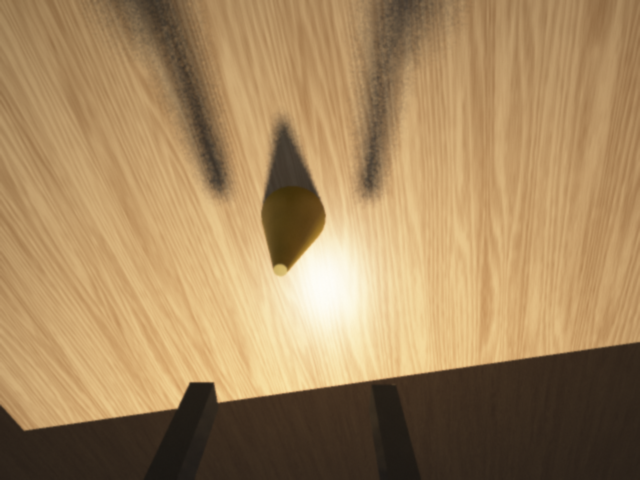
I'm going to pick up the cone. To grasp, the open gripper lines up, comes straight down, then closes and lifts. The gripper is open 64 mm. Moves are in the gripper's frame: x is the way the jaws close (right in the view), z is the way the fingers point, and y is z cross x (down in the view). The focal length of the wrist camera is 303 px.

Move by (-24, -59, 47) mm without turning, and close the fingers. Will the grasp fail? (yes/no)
yes

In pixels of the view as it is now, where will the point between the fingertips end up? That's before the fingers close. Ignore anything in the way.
(248, 221)

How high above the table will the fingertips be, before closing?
42 mm

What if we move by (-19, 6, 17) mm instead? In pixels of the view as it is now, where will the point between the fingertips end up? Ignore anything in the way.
(257, 372)

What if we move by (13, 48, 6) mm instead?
(323, 453)

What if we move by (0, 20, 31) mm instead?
(299, 370)

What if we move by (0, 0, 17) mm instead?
(296, 363)
